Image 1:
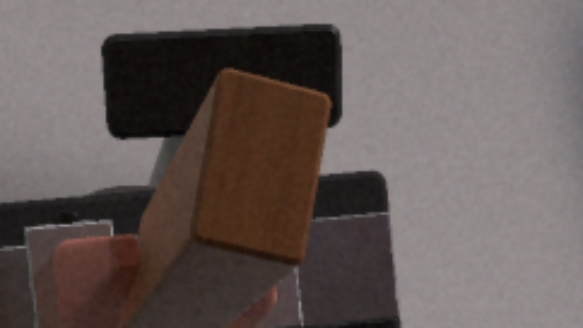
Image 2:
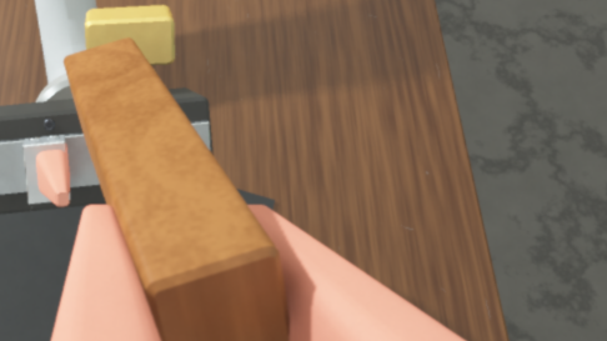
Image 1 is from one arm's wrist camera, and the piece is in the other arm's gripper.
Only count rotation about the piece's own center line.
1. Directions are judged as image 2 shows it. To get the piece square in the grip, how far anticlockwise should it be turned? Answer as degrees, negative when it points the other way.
-17

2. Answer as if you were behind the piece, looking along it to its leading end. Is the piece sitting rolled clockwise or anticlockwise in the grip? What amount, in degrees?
17° anticlockwise

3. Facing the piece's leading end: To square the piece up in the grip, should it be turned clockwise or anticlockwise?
Anticlockwise

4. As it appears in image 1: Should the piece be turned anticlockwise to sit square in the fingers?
Yes
